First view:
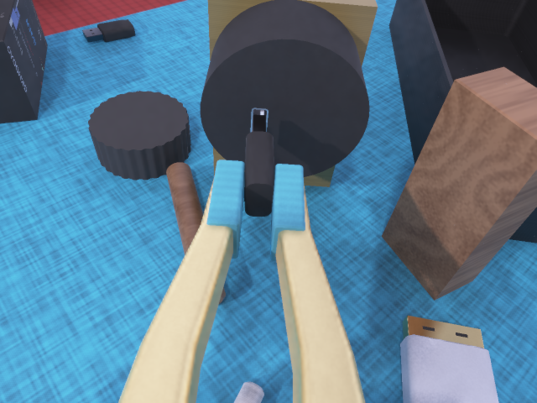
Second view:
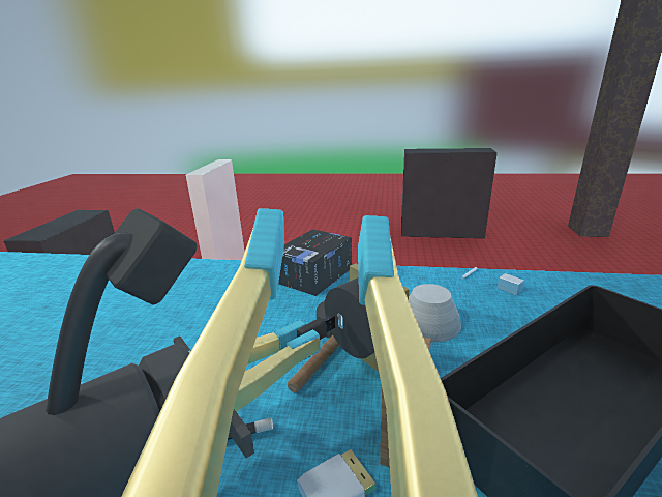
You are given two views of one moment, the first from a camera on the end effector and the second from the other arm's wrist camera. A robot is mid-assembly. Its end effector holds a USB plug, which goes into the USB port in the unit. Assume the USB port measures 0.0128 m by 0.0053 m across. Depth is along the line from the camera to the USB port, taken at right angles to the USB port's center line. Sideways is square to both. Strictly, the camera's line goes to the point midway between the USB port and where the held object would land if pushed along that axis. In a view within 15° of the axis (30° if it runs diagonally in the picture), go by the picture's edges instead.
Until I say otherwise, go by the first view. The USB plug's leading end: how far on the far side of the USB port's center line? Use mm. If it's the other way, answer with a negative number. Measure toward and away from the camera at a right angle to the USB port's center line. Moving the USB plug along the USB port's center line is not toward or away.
-4
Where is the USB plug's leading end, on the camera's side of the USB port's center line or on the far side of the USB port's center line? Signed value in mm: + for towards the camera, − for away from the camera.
4
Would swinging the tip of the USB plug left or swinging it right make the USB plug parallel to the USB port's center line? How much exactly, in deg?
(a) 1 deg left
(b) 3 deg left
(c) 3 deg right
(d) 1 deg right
c
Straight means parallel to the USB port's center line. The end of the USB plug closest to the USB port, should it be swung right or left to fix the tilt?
It should be swung right.
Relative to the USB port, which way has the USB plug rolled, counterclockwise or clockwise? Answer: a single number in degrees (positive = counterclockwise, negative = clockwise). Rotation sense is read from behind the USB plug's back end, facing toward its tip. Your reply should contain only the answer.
1
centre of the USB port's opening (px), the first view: [259, 123]
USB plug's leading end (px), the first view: [259, 127]
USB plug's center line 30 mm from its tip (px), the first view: [259, 187]
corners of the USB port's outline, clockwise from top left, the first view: [253, 109], [267, 110], [264, 136], [251, 135]
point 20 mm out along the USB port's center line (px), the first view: [256, 158]
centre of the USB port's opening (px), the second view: [340, 321]
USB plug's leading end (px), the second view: [333, 320]
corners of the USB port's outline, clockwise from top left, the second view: [338, 313], [342, 316], [342, 328], [338, 325]
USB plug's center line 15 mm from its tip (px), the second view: [320, 328]
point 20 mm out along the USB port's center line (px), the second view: [322, 330]
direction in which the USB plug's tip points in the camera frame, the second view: [0.75, -0.30, 0.59]
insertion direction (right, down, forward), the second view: [0.78, -0.28, 0.56]
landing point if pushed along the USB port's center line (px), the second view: [340, 317]
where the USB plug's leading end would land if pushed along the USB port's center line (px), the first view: [260, 115]
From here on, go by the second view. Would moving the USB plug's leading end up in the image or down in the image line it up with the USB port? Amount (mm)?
down, 3 mm
